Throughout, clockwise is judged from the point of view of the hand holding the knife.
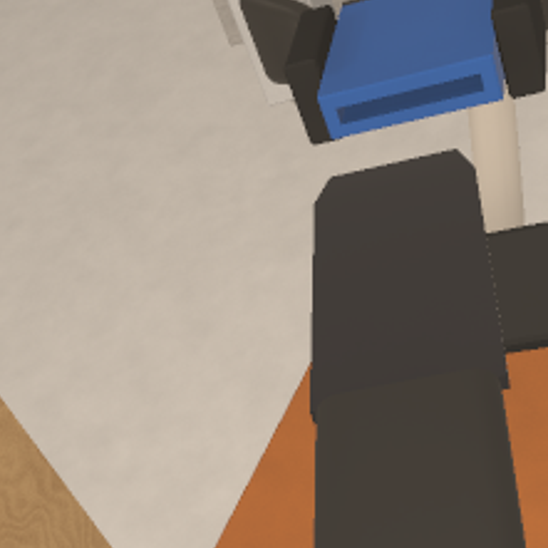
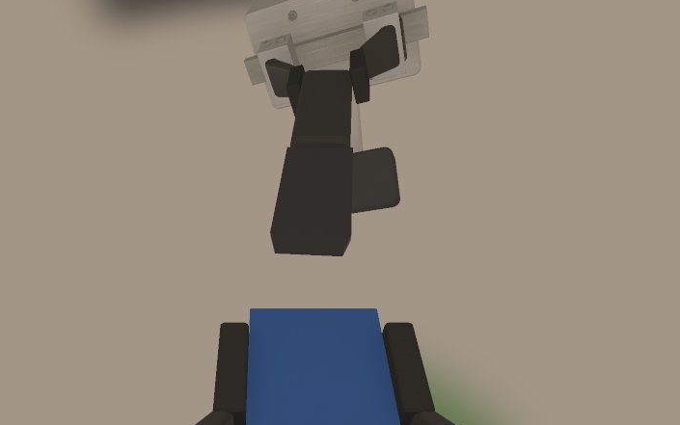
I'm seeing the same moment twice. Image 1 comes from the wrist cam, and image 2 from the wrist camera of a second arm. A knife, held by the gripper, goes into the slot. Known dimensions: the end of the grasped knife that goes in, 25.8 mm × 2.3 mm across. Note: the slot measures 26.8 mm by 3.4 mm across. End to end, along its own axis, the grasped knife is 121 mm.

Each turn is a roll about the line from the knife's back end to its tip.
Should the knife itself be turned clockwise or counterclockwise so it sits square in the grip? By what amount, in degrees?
14.6° clockwise
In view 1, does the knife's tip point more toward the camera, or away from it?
away
